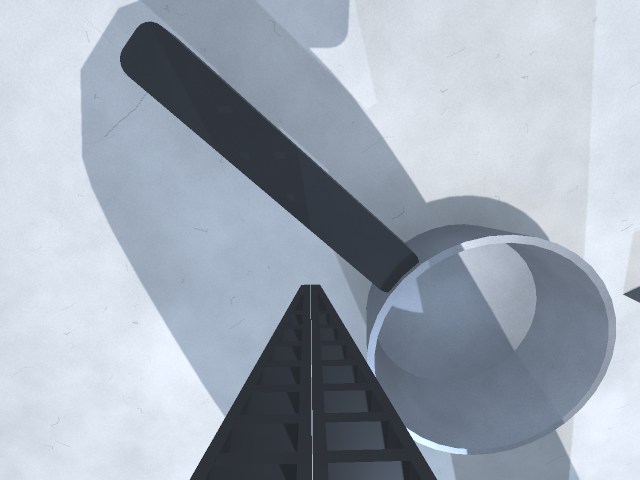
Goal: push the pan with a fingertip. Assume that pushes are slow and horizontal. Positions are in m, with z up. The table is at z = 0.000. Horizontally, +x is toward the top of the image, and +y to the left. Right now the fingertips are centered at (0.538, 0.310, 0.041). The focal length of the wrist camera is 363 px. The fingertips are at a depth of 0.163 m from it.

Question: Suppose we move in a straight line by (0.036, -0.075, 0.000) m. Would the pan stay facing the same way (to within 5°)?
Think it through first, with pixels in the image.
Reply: The push goes from (310, 292) to (485, 213).
In the image, it goes mostly right.
The center of mass is at (449, 309). Projected to the push's height, it's at (466, 332).
The push's line passes above the center of mass.
Pushing right, above the center of mass, turns it clockwise.
Answer: No.

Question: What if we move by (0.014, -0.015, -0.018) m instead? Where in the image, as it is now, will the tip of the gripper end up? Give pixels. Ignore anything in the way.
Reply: (341, 251)

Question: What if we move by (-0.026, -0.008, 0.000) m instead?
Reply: (327, 344)

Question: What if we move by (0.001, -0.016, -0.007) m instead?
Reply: (345, 283)
